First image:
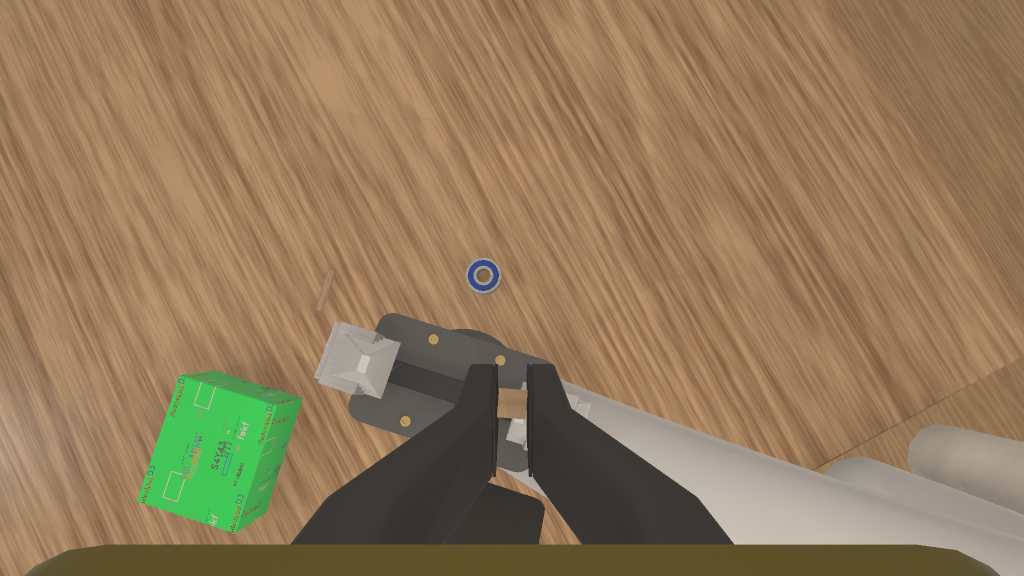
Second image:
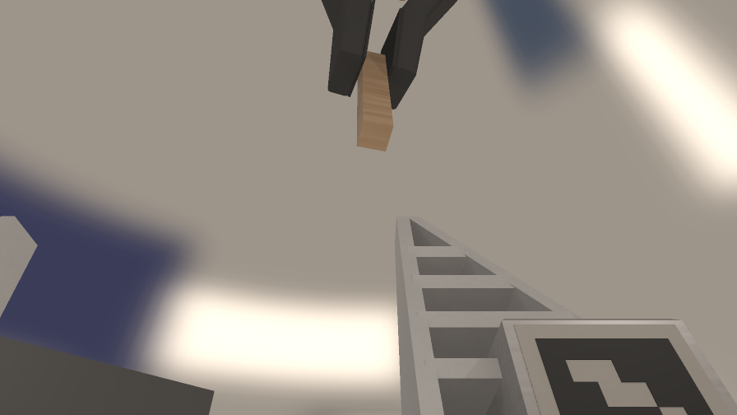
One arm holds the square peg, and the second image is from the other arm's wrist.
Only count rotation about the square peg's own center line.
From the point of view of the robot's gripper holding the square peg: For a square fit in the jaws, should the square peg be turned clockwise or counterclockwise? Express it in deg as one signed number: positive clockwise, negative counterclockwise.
-4

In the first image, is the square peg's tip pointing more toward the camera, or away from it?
away

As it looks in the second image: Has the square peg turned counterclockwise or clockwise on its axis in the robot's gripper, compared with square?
counterclockwise

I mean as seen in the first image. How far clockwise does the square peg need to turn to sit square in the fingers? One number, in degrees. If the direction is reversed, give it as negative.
-4
